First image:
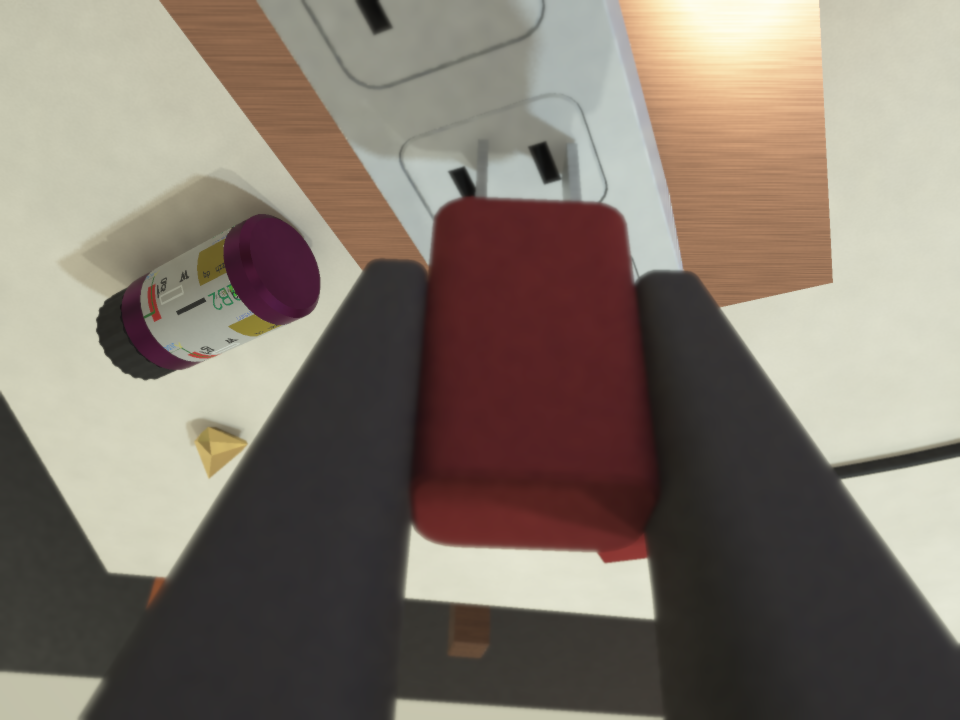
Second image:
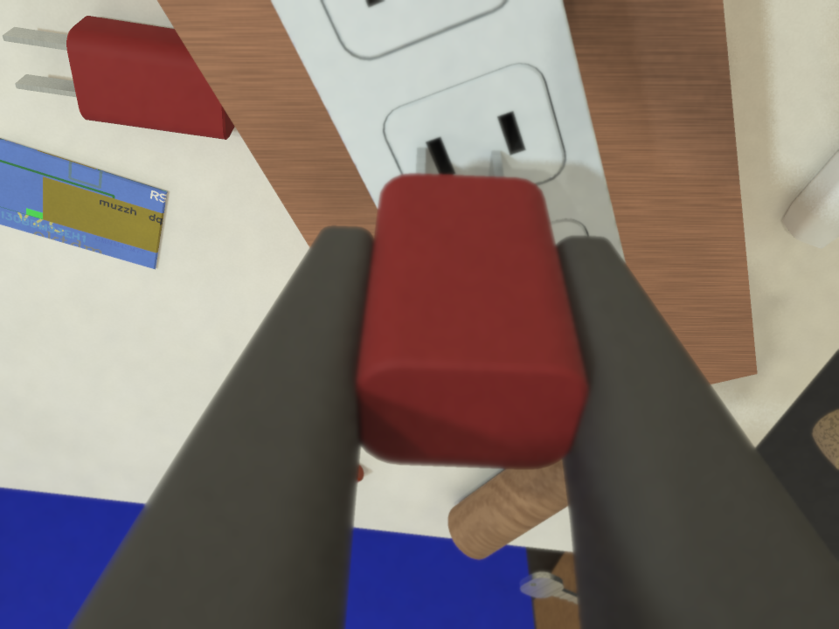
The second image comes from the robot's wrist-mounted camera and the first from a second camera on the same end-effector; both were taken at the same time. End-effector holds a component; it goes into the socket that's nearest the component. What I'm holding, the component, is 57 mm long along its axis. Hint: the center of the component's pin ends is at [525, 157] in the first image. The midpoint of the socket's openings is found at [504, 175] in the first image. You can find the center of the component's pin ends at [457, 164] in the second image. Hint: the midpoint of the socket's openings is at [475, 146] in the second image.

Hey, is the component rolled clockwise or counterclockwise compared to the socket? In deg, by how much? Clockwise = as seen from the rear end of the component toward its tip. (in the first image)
Clockwise, 24°
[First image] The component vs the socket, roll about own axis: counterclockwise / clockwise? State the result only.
Clockwise
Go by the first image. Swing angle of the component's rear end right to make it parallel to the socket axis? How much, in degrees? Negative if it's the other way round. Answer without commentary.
0
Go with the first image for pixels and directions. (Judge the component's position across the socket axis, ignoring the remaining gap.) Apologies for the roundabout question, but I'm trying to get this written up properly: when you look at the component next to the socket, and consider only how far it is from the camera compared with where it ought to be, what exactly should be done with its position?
Move it farther from the camera
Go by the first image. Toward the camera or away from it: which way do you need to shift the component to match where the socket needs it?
Away
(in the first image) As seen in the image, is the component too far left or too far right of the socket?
Too far right
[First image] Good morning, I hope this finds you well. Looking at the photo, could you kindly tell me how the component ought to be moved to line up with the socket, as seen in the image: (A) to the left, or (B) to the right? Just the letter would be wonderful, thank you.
A
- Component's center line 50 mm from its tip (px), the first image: [530, 456]
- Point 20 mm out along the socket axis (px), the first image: [503, 272]
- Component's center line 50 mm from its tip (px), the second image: [466, 374]
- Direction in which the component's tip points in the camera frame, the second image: [0.02, -0.66, 0.75]
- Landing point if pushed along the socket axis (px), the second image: [457, 164]
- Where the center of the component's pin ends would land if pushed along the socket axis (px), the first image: [525, 156]
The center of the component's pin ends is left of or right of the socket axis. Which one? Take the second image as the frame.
Left
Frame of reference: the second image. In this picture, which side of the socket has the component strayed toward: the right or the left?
It has strayed toward the left.
